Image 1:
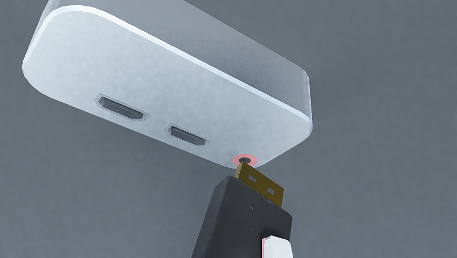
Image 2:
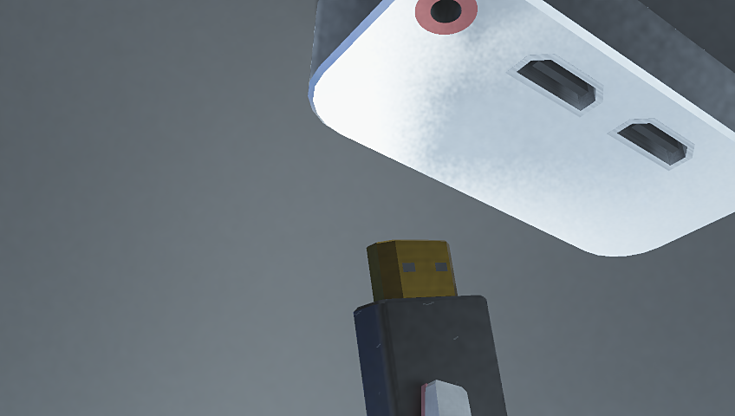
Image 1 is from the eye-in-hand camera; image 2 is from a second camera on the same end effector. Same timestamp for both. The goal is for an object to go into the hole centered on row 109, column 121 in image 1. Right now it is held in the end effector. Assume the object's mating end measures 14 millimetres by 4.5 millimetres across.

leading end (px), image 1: [258, 178]
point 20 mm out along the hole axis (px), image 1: [108, 167]
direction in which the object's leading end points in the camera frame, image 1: [0.21, -0.58, 0.79]
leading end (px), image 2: [411, 243]
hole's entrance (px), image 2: [656, 142]
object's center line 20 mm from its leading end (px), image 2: [432, 376]
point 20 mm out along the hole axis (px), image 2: [681, 244]
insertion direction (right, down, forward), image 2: [0.03, -0.83, 0.56]
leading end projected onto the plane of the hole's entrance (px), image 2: [411, 134]
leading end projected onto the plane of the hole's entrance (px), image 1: [259, 115]
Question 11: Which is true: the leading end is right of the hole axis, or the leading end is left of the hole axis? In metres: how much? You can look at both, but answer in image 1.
right, 0.0410 m
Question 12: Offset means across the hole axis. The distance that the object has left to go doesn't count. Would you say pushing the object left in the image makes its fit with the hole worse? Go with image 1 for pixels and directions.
No
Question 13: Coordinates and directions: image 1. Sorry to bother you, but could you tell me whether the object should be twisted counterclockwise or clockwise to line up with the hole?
Clockwise
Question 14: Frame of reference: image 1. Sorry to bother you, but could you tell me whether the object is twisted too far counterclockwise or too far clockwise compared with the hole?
Counterclockwise
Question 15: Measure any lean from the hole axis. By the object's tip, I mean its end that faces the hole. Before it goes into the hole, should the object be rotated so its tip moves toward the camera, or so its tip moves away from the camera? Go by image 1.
It should be rotated so its tip moves toward the camera.
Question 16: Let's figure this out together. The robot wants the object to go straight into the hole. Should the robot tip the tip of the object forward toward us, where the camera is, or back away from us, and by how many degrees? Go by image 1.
Forward toward us, 18 degrees.
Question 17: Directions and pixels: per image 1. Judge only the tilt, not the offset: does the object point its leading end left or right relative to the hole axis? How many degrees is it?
right, 12 degrees
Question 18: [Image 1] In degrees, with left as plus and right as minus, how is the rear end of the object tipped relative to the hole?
+12°
